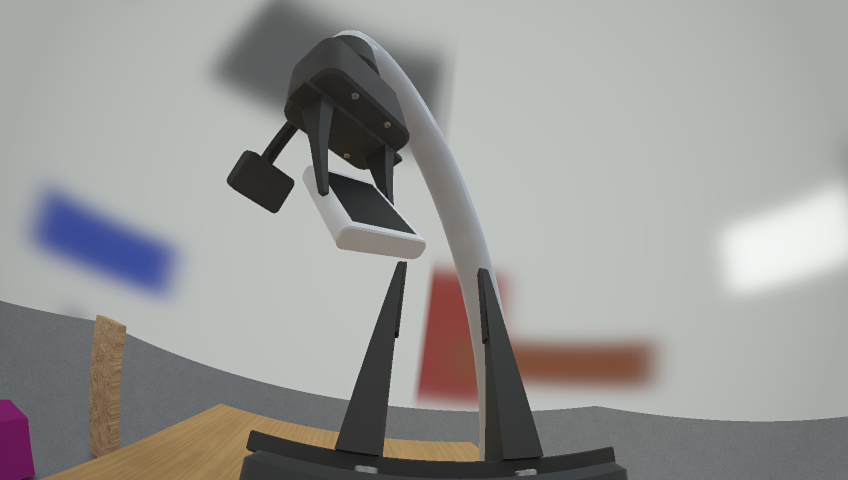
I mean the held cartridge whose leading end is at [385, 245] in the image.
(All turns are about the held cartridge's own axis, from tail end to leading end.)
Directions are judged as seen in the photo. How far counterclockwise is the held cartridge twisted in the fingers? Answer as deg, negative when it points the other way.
15
